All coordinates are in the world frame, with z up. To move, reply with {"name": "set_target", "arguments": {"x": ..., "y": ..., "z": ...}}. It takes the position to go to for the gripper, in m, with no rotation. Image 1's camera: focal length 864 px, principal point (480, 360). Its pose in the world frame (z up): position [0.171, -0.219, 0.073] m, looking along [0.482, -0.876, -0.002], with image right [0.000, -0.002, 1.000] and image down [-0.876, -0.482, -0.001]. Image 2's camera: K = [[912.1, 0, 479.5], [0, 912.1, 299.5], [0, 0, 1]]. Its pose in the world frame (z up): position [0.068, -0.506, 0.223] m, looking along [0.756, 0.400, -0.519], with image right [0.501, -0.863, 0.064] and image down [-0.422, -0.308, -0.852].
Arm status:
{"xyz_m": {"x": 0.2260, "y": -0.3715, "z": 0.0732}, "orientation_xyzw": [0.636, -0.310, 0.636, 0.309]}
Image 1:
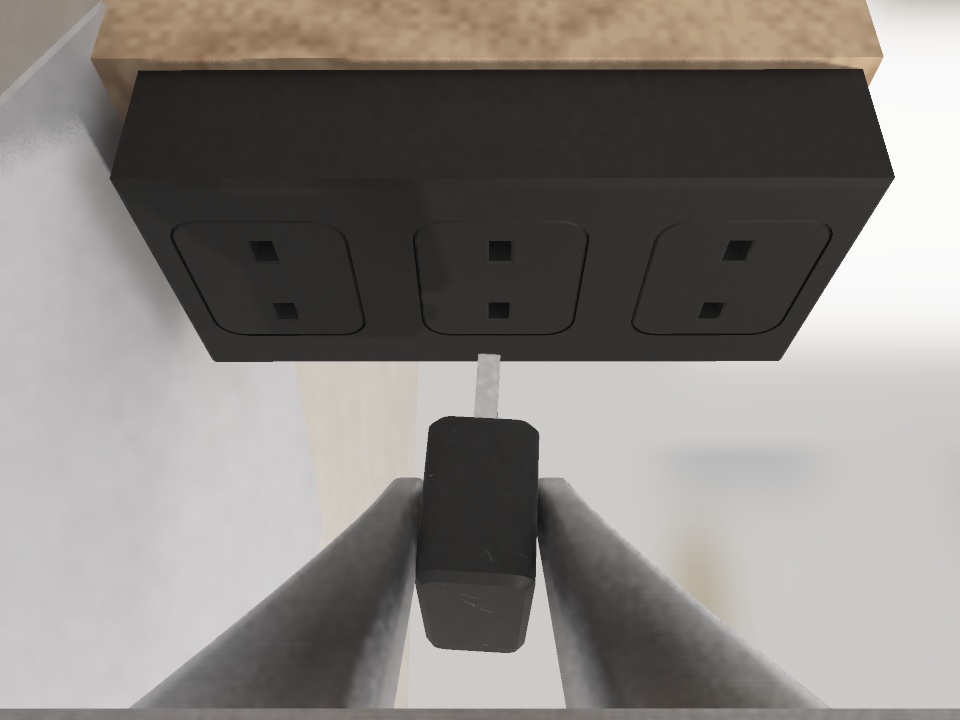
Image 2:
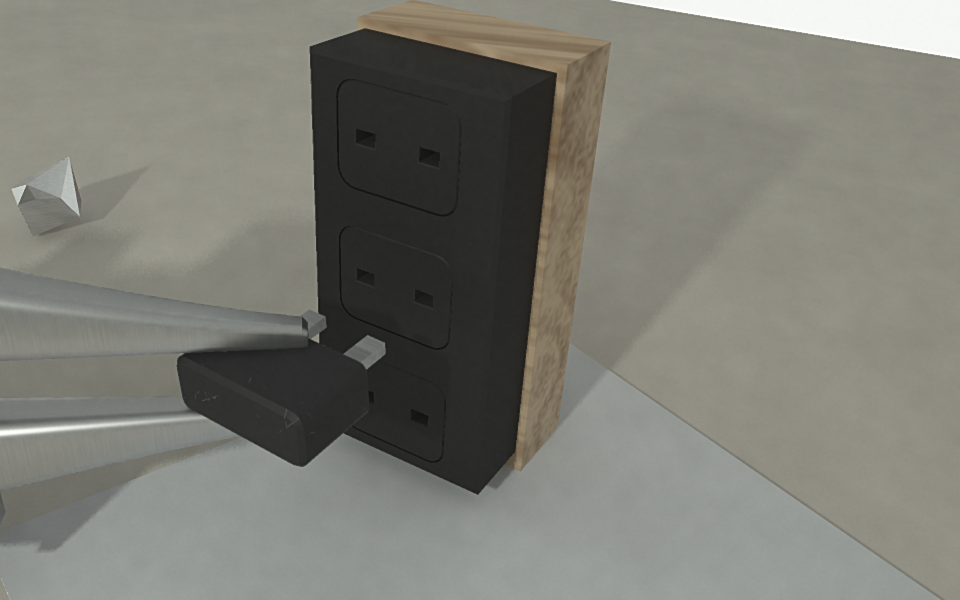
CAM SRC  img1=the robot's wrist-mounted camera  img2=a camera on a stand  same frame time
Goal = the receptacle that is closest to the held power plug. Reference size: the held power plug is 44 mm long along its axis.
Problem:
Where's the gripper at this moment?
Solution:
{"x": 0.2260, "y": -0.3715, "z": 0.0732}
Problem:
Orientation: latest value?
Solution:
[0.636, -0.310, 0.636, 0.309]
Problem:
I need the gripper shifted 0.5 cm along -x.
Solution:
{"name": "set_target", "arguments": {"x": 0.2210, "y": -0.3715, "z": 0.0732}}
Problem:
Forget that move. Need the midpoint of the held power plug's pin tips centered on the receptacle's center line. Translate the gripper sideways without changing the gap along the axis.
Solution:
{"name": "set_target", "arguments": {"x": 0.2260, "y": -0.3708, "z": 0.0756}}
